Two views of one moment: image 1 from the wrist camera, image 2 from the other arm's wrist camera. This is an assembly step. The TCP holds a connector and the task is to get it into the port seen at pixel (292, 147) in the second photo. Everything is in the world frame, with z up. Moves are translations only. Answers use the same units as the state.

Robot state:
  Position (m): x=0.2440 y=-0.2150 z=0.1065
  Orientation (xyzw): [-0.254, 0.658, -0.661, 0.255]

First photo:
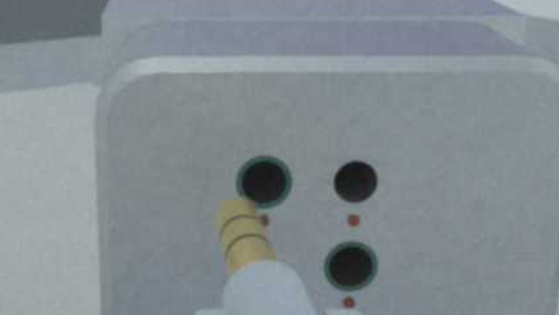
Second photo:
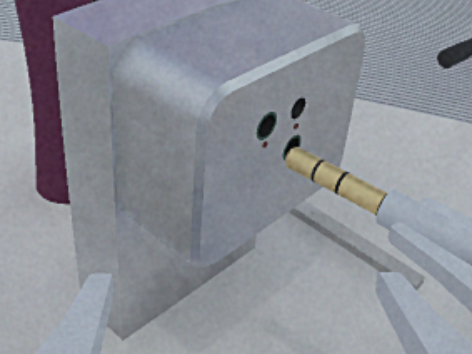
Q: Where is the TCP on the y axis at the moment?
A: -0.2150 m
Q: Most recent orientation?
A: [-0.254, 0.658, -0.661, 0.255]
